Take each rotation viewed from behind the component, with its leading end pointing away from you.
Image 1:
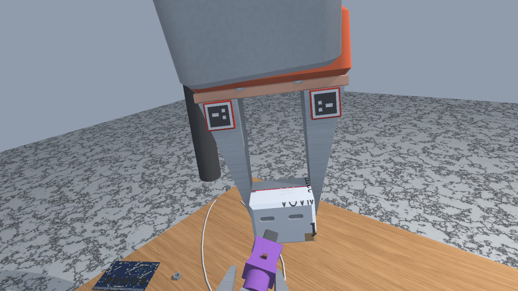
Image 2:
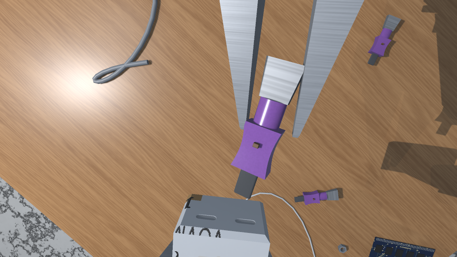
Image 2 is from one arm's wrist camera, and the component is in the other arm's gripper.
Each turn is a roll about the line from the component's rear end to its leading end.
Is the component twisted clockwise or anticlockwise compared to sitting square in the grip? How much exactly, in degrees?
clockwise, 9°
